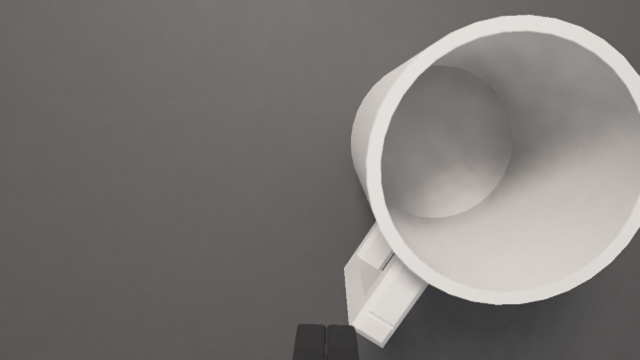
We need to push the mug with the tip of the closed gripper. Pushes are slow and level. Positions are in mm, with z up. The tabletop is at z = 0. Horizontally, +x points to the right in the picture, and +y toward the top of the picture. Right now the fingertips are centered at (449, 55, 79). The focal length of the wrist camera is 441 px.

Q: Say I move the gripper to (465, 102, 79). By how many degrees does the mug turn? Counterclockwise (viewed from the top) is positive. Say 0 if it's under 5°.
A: -23

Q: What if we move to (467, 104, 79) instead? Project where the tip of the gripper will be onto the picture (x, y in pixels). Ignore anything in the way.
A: (395, 177)

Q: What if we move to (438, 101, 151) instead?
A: (221, 306)

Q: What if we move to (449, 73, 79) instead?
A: (326, 287)
